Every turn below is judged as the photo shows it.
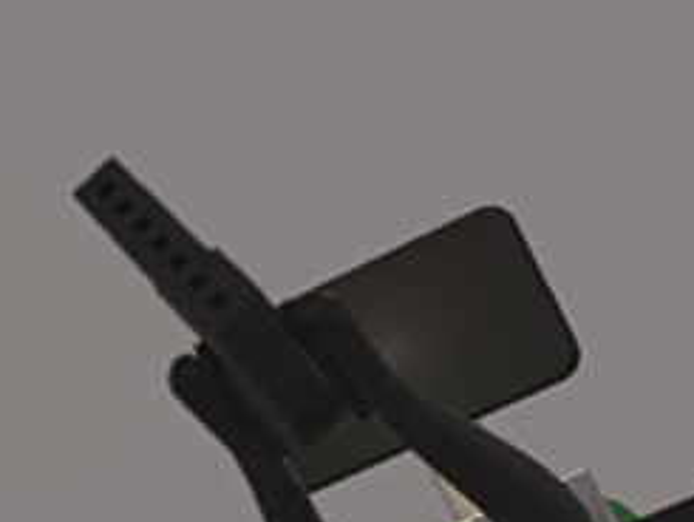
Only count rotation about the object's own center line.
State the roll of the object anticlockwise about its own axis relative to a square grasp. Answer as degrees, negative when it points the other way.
20.9
